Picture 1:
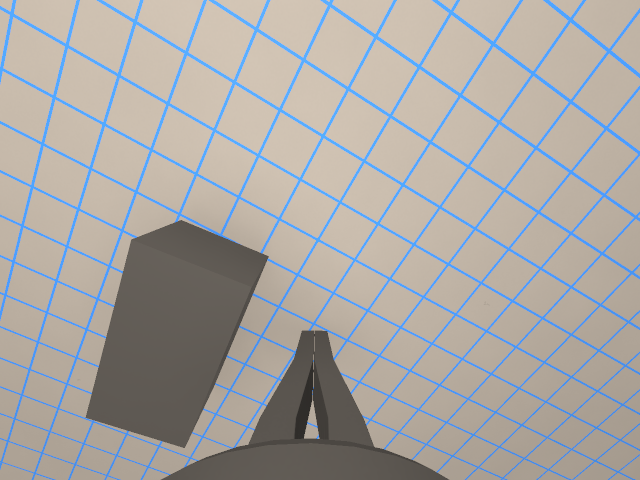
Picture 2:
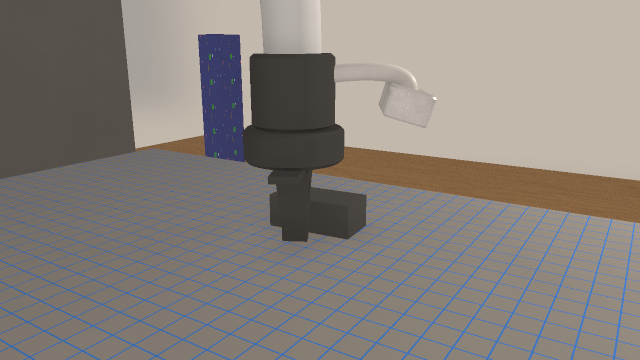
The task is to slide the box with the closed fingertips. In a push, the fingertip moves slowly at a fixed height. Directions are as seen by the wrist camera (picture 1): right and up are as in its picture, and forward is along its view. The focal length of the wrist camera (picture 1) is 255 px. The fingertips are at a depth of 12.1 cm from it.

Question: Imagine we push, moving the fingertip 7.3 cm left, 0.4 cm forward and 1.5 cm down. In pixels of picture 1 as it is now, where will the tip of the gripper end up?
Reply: (164, 376)

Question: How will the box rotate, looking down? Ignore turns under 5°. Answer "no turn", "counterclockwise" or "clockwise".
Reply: clockwise
